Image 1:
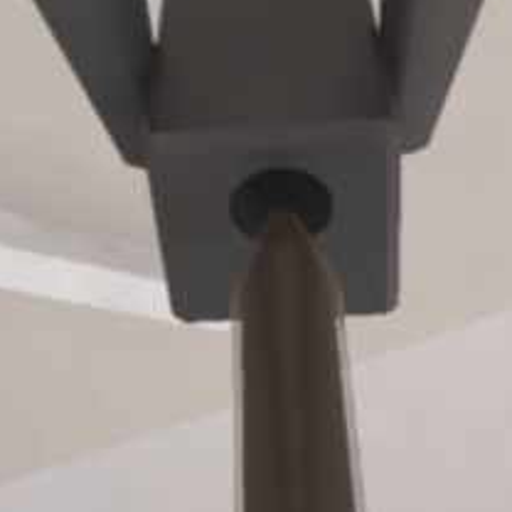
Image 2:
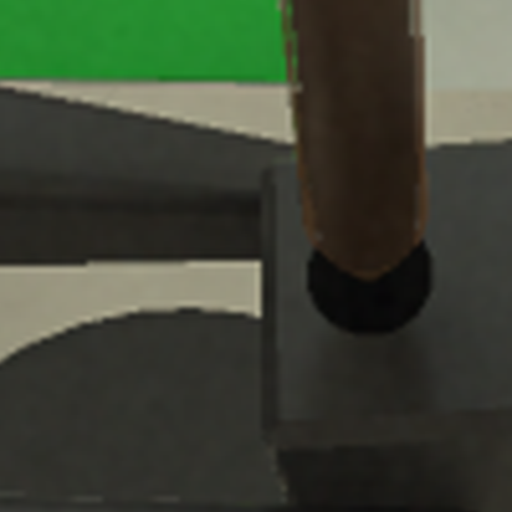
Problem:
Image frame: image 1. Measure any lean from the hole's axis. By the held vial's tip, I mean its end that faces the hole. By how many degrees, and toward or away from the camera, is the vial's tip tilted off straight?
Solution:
4.7 degrees, toward the camera.
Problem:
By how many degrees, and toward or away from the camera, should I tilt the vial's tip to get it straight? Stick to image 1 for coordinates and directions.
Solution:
4.7 degrees, away from the camera.
